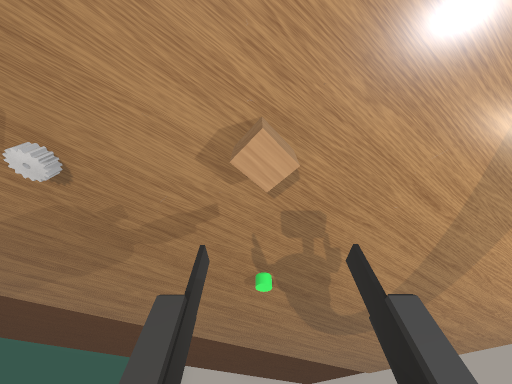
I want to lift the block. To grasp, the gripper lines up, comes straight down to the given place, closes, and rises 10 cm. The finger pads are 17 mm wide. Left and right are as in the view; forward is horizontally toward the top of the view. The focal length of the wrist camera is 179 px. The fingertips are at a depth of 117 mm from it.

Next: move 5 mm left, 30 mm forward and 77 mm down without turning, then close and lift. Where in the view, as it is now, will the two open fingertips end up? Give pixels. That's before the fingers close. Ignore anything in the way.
(216, 159) and (318, 157)

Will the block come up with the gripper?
Yes.

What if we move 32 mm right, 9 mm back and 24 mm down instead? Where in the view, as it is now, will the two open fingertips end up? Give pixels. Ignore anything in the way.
(256, 234) and (372, 233)

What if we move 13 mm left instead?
(187, 252) and (328, 251)

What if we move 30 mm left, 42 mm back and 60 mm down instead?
(199, 228) and (285, 227)

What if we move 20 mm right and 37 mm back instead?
(240, 282) and (360, 282)

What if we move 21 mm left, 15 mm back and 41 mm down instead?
(196, 223) and (300, 222)

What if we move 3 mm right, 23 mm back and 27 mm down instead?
(222, 242) and (330, 241)

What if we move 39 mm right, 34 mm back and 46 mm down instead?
(264, 234) and (359, 233)
